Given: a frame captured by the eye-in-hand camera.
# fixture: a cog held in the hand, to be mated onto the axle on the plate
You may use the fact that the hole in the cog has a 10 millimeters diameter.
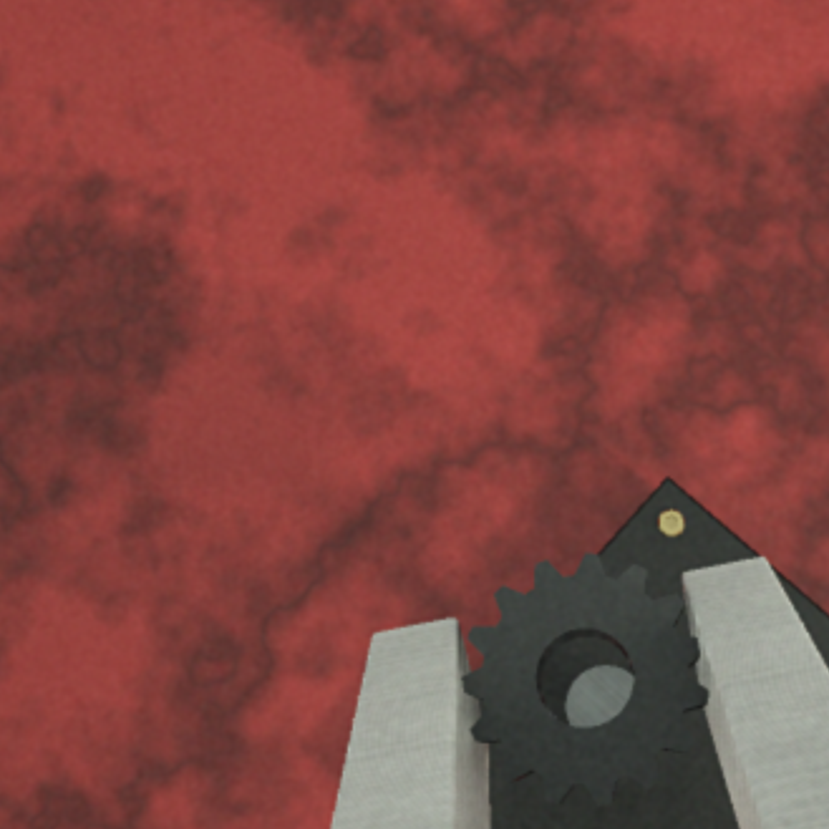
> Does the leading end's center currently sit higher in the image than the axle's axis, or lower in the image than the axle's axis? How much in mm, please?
higher, 2.3 mm
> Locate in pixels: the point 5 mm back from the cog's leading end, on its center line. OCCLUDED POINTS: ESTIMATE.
[586, 680]
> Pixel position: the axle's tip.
[606, 705]
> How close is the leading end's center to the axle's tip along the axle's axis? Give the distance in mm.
Can't tell exactly from nearly end-on: roughly 0 to 14 mm. A look from the side would help.
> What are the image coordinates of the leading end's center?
[587, 683]
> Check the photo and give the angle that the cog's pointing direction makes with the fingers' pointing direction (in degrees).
35 degrees
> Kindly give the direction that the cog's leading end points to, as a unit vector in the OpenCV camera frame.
[0.02, 0.24, 0.97]
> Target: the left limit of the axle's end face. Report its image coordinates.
[566, 706]
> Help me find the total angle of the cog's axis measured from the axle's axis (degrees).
0 degrees
